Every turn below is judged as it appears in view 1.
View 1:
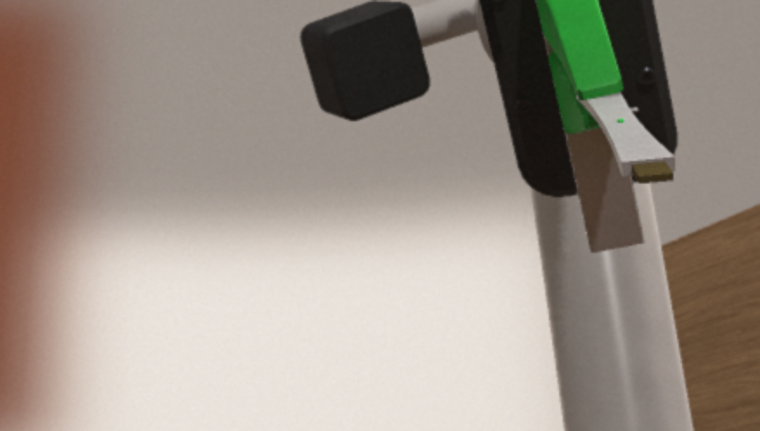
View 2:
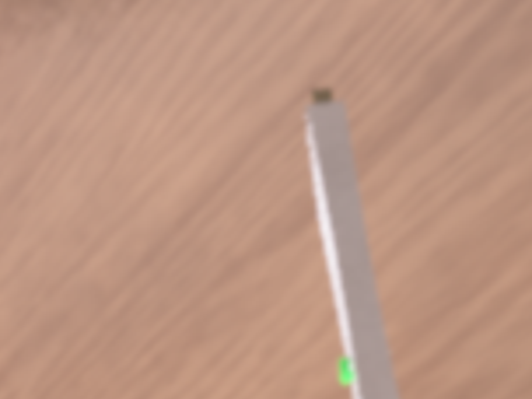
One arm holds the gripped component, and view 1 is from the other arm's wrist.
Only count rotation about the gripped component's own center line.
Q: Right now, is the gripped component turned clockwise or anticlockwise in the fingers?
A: clockwise
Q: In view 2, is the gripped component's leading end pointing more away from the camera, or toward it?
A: away
